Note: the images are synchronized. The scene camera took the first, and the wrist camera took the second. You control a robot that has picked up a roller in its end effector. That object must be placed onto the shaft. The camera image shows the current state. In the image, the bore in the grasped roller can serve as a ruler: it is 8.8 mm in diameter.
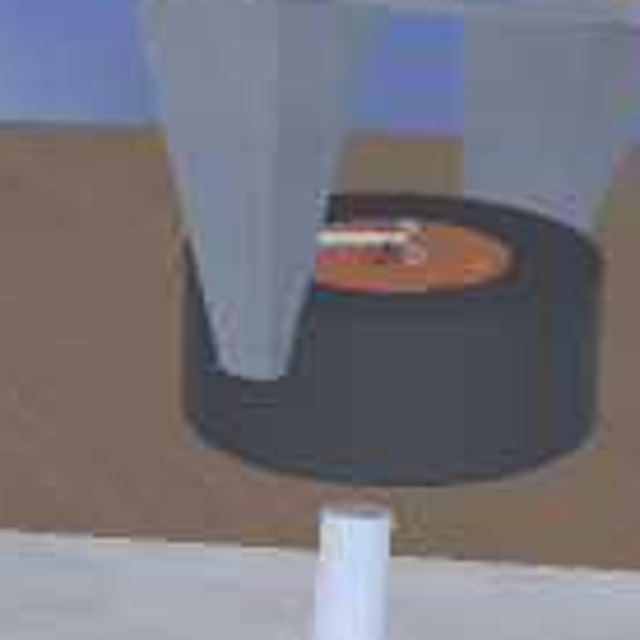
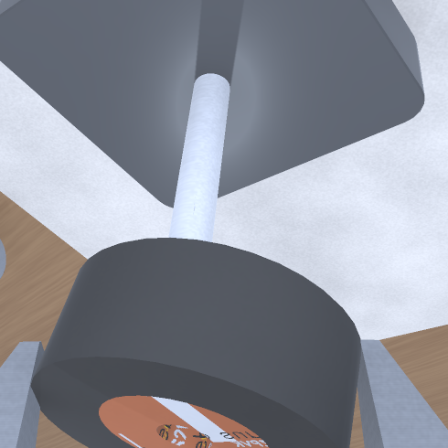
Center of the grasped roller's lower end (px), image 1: (388, 416)
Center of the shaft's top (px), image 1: (357, 510)
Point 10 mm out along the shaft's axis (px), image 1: (364, 427)
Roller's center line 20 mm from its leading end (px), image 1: (393, 255)
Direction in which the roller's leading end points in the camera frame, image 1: [-0.01, 0.93, 0.37]
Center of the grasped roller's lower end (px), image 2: (215, 323)
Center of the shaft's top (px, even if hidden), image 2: (185, 271)
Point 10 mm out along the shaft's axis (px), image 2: (178, 319)
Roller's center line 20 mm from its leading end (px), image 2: (184, 436)
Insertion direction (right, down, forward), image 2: [0.09, -0.75, 0.65]
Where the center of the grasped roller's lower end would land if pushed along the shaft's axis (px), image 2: (220, 272)
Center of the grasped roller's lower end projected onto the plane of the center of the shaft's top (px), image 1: (381, 501)
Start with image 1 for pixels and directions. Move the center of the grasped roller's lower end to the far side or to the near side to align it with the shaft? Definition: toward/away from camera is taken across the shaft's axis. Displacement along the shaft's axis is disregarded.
Near side
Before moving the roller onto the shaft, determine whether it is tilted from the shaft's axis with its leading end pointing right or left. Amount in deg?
Right, 3°
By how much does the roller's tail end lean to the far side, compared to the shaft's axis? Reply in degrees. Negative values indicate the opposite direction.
-8
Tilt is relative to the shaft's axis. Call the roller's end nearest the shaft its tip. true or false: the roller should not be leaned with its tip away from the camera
true
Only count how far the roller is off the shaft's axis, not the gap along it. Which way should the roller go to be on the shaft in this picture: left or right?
left
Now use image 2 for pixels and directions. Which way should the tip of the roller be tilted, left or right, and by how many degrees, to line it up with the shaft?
Left, 8 degrees
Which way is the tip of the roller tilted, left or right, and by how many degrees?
Right, 8 degrees
